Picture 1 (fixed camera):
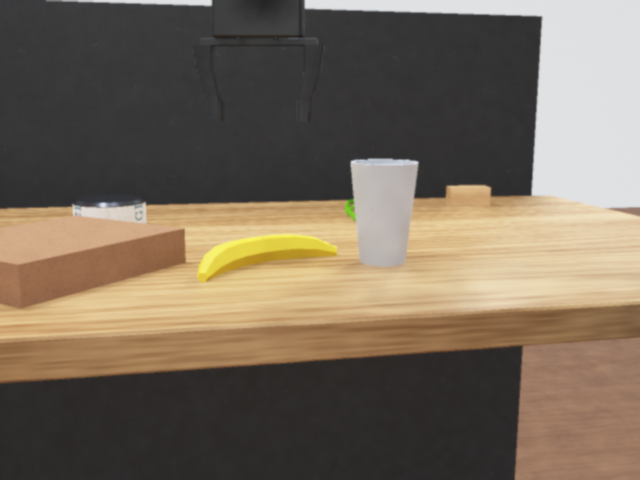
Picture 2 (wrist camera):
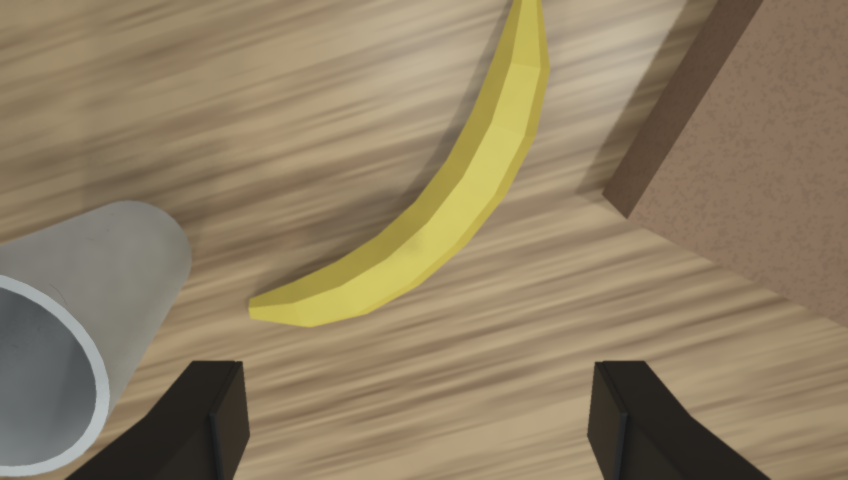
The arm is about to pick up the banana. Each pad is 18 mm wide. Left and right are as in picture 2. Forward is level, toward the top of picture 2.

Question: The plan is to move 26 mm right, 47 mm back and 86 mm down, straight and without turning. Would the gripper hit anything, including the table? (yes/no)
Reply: no

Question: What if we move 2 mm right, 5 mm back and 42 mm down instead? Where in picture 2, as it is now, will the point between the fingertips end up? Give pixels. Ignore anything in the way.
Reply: (428, 328)

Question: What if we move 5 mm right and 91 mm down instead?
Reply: (433, 245)

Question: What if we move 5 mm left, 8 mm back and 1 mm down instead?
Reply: (396, 429)
